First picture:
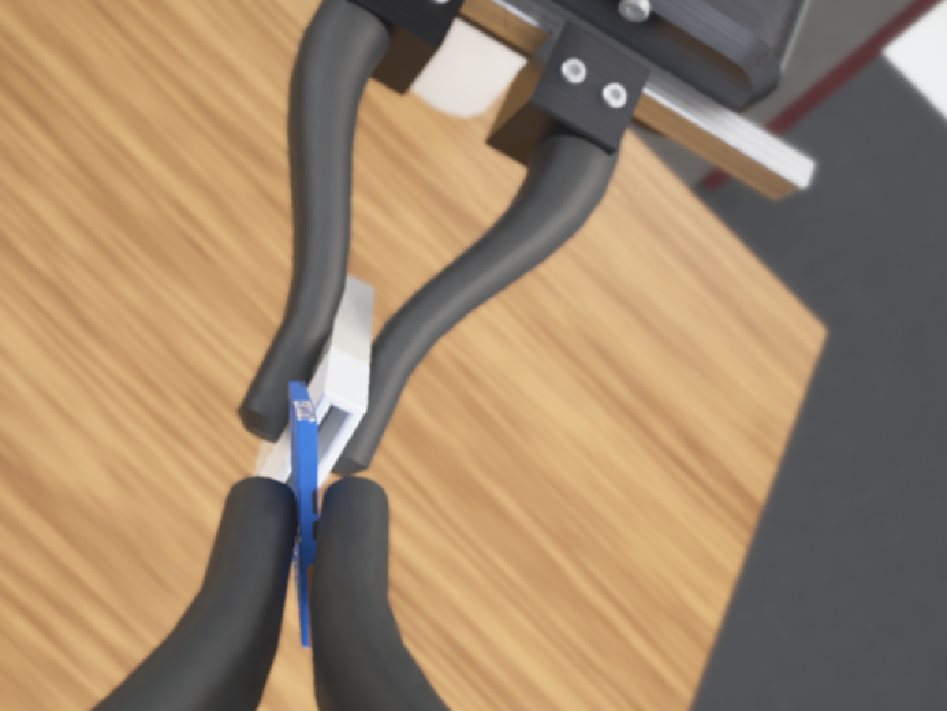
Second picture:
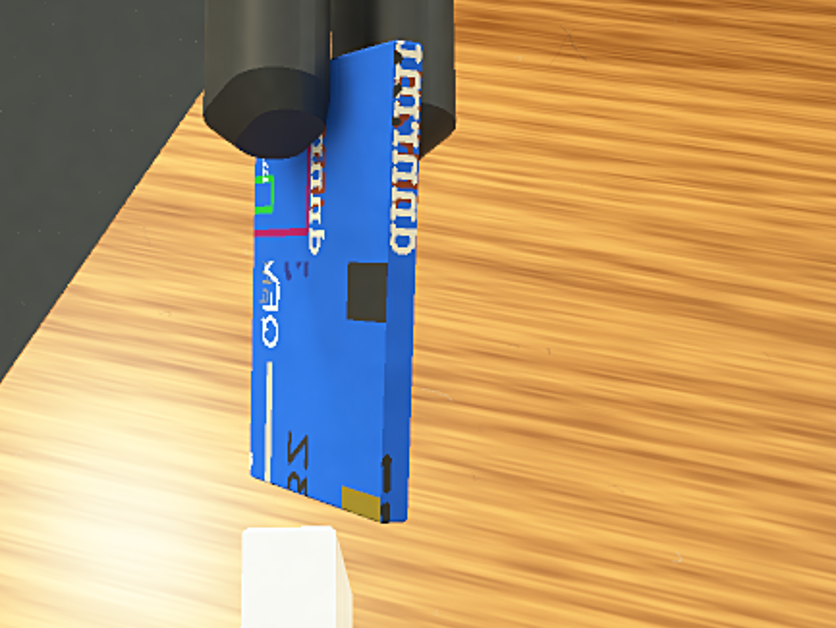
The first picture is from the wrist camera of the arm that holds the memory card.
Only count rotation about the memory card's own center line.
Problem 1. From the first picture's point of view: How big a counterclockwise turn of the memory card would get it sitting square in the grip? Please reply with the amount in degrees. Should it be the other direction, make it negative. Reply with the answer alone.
-1
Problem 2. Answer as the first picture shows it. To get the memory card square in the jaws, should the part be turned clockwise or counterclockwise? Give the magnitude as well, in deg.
Clockwise, 1°
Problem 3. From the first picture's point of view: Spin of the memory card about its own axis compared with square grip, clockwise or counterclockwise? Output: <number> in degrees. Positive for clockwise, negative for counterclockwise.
-1
